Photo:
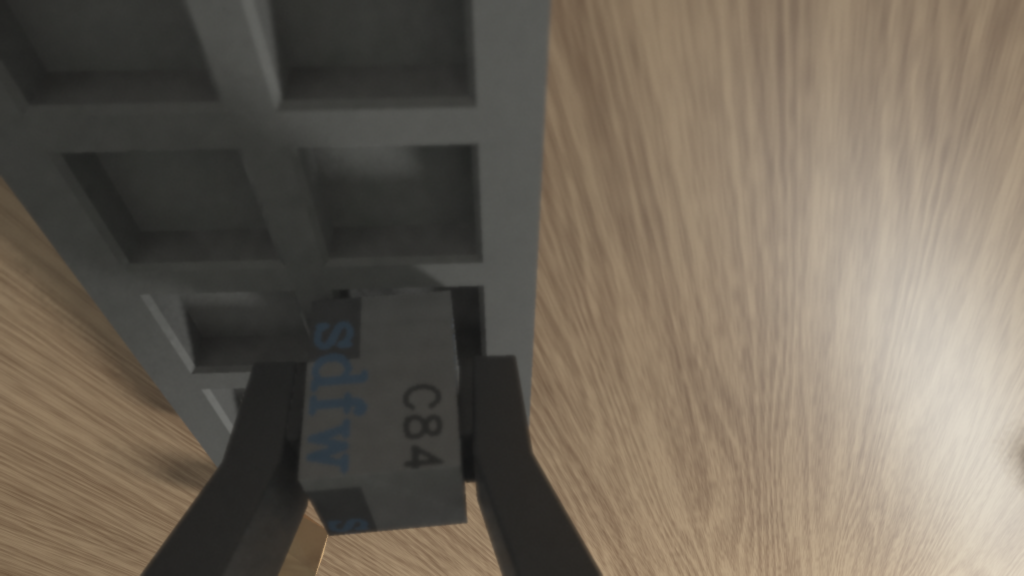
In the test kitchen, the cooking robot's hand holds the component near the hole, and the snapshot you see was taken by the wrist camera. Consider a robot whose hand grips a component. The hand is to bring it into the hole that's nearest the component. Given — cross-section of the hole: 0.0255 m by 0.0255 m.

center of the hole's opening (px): x=415, y=330
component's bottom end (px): x=390, y=333
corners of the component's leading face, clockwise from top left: x=312, y=300, x=450, y=290, x=457, y=362, x=337, y=371
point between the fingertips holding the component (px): x=392, y=388
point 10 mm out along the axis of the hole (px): x=413, y=374
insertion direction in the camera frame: [-0.04, -0.80, 0.60]
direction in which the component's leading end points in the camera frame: [-0.10, -0.79, 0.60]
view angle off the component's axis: 56°
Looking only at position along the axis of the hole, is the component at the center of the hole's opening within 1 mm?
yes
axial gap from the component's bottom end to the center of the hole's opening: 0.9 mm
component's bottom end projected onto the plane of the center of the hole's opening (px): x=390, y=329
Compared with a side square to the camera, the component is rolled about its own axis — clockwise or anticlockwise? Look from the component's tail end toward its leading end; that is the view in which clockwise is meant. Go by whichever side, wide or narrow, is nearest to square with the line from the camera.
anticlockwise
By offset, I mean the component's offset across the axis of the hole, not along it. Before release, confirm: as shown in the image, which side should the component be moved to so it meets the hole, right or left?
Right
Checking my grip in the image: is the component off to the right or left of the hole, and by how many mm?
Left, 4.8 mm
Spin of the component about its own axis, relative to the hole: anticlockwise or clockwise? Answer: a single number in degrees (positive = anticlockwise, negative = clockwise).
0
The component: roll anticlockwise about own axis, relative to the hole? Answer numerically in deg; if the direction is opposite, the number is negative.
0
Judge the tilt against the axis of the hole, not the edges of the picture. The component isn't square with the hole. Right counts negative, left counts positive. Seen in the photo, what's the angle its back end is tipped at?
-3°
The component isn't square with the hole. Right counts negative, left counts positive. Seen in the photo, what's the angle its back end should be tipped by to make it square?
3°
